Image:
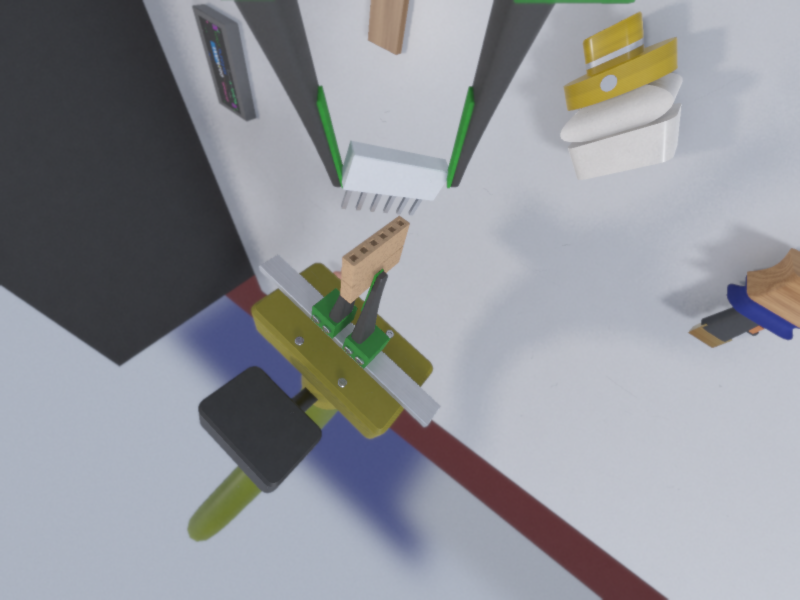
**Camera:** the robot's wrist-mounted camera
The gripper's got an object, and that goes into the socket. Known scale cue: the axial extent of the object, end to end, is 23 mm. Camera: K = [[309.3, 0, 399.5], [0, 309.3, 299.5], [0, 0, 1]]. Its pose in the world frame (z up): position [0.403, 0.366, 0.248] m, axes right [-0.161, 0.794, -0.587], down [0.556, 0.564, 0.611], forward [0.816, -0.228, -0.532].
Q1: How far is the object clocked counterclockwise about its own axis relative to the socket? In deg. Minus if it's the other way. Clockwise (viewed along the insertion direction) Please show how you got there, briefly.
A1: Across its leading end, its midline runs from (341, 207) to (412, 214)
Matched to the socket, that would run from (352, 226) to (401, 196)
So it's rolled about 36° clockwise
So: -36

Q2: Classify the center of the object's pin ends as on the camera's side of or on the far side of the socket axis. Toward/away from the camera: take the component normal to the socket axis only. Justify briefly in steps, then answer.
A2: Leading end at (378, 210), socket at (378, 238)
Gap along the axis ≈ 5.9 mm
Pushed straight in, it lands at (376, 223)
Its miss has a component of 15.0 px away from the camera
Scale that way ≈ 1.96 px/mm
Offset = 15.0 / 1.96 = 7.7 mm
So: far side

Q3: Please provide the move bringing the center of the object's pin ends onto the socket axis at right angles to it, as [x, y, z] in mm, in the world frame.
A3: [0.2, 5.4, 5.6]

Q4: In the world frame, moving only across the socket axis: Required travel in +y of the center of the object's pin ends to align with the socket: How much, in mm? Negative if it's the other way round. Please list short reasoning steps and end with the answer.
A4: Move right ≈ 1.7 mm, along [0.03, 0.85, -0.53]
Move away from the camera ≈ -7.7 mm, along [-0.01, -0.53, -0.85]
y: 1.7 × 0.85 + -7.7 × -0.53 = 5.5 mm
So: 5.5

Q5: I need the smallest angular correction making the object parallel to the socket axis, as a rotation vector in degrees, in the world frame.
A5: [0, 3, 12]

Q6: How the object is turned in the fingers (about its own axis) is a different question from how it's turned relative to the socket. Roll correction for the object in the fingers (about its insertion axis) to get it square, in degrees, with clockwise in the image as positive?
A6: 13°

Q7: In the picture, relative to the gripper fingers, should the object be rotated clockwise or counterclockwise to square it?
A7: It should be rotated clockwise.

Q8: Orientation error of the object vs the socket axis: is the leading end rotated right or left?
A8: left

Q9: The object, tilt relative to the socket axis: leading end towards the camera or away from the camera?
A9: away

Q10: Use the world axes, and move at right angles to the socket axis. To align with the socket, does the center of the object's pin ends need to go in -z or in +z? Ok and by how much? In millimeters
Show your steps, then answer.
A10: Move right ≈ 1.7 mm, along [0.03, 0.85, -0.53]
Move away from the camera ≈ -7.7 mm, along [-0.01, -0.53, -0.85]
z: 1.7 × -0.53 + -7.7 × -0.85 = 5.6 mm
So: 5.6 mm +z

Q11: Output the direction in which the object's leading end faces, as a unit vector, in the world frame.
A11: [0.97, -0.24, 0.06]

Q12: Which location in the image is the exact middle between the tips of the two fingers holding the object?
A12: (396, 181)

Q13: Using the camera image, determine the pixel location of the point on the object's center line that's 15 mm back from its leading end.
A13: (394, 178)

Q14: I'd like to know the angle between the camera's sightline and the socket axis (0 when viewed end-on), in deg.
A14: 45

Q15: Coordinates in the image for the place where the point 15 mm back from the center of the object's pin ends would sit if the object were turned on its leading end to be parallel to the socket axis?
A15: (384, 173)
